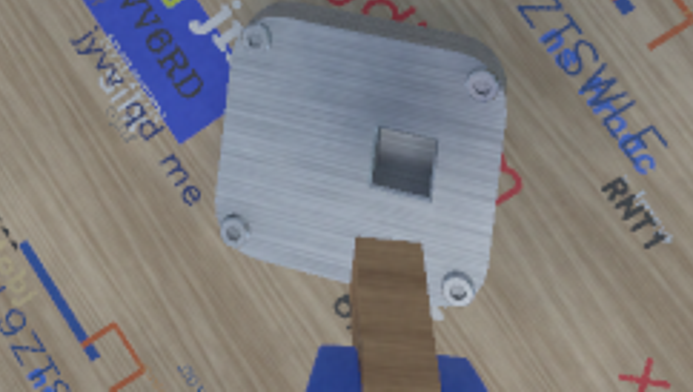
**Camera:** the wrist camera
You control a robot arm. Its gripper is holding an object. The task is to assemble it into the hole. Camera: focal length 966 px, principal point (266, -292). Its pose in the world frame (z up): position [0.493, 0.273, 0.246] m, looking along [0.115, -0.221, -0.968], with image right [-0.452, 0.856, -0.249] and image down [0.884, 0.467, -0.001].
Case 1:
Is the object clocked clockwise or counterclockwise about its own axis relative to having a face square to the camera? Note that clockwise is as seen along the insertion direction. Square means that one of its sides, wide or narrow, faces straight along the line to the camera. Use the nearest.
Clockwise

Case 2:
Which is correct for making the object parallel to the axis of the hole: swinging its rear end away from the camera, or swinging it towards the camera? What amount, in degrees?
Towards, 16 deg

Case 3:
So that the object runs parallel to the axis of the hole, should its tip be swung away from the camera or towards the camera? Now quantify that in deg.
Away, 16 deg

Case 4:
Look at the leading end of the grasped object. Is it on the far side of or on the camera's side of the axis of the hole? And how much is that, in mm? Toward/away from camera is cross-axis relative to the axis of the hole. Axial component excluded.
Far side, 5.8 mm

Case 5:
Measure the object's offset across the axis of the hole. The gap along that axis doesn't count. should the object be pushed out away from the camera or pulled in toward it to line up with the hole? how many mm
pulled in toward the camera, 5.8 mm

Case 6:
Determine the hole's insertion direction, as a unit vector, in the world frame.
[0.00, 0.00, -1.00]

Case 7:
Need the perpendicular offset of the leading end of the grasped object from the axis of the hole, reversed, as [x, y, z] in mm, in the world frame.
[-5.3, -2.5, 0.0]

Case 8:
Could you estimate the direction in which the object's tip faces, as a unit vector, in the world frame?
[-0.19, -0.32, -0.93]

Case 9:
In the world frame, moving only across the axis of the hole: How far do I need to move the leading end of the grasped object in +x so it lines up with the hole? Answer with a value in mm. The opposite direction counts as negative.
-5.3

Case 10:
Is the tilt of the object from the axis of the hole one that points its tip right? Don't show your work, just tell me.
No

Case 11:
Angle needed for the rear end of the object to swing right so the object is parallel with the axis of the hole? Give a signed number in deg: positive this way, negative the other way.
-15
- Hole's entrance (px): (403, 163)
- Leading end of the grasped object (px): (385, 261)
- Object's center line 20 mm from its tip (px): (393, 364)
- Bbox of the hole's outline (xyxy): [370, 128, 435, 199]
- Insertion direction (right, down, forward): [0.25, 0.00, 0.97]
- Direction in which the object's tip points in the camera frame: [0.04, -0.31, 0.95]
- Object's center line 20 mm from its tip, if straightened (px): (369, 328)
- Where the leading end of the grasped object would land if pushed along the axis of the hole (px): (401, 191)
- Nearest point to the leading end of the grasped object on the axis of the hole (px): (386, 230)
